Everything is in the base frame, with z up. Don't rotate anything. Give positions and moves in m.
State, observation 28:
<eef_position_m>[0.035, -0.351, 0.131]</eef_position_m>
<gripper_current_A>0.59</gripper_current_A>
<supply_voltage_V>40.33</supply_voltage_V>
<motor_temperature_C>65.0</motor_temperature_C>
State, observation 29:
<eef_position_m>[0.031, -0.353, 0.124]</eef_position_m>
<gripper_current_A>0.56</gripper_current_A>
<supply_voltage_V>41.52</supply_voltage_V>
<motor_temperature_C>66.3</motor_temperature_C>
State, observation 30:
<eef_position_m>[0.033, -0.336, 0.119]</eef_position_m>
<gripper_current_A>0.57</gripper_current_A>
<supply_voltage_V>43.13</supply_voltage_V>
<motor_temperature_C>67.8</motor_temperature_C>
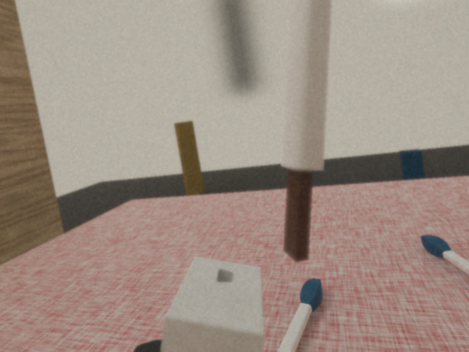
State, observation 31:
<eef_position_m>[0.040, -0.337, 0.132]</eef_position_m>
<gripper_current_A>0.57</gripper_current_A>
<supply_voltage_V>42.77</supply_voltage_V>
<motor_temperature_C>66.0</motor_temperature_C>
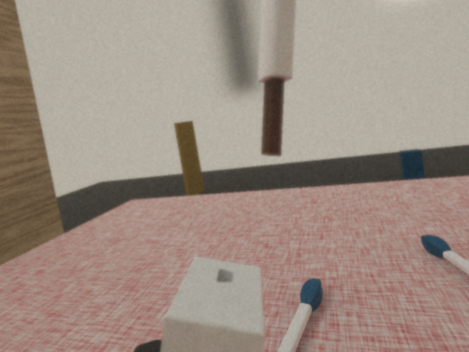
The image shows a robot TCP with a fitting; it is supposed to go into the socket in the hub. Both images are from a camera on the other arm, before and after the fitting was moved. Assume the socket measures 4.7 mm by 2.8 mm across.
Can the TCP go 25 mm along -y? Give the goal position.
[0.040, -0.362, 0.132]
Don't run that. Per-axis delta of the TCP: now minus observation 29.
[0.009, 0.016, 0.008]
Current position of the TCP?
[0.040, -0.337, 0.132]
